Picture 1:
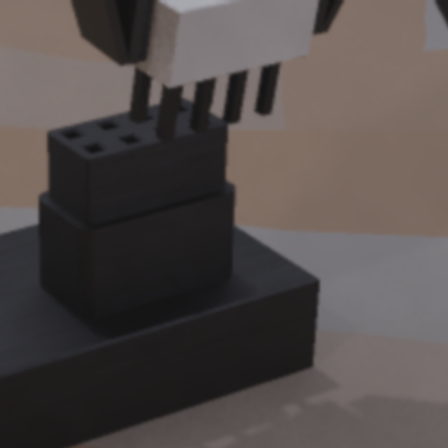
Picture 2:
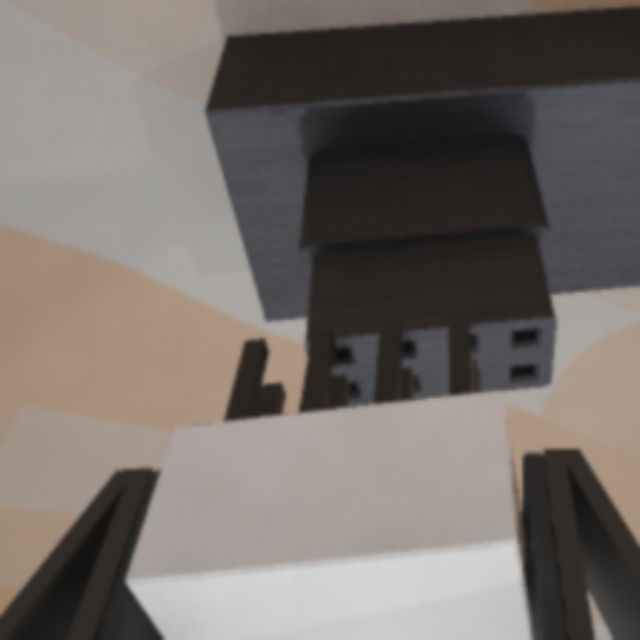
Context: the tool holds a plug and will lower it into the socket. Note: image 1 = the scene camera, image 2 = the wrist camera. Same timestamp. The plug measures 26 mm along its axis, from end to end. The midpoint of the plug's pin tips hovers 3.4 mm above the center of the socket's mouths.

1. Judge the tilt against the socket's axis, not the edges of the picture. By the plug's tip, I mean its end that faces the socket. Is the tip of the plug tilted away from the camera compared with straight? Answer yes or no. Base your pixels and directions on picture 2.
yes
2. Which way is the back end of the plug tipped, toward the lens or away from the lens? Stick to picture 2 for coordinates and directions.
Toward the lens
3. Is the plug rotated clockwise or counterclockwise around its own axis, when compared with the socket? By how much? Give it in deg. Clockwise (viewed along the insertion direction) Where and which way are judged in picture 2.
5.9 degrees counterclockwise
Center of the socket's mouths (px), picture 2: x=434, y=365
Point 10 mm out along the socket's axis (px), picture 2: x=439, y=443
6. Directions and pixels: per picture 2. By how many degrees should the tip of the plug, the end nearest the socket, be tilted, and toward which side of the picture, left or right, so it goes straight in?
3.7° to the left
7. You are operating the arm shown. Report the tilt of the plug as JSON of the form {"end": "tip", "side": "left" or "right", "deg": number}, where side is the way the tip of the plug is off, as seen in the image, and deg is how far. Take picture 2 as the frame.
{"end": "tip", "side": "right", "deg": 3.7}
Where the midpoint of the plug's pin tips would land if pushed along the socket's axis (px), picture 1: x=200, y=133
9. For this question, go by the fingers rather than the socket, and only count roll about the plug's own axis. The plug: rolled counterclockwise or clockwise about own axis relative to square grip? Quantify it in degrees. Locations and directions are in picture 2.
5.8 degrees counterclockwise
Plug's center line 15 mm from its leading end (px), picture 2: x=352, y=484
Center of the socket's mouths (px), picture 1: x=138, y=127
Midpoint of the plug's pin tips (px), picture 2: x=364, y=356
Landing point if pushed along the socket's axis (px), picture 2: x=364, y=331
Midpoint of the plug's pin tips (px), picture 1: x=200, y=116
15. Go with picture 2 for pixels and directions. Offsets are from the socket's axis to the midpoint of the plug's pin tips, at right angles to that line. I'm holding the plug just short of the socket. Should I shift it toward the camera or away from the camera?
I should shift it away from the camera.
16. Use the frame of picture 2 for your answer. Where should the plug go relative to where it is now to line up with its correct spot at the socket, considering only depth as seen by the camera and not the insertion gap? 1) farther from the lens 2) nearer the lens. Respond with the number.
1
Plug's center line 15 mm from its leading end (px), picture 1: x=212, y=39
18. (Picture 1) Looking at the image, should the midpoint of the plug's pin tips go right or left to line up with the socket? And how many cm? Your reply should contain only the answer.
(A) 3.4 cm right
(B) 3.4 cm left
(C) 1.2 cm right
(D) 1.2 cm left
D
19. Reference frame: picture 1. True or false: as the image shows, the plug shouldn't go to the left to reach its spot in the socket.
False
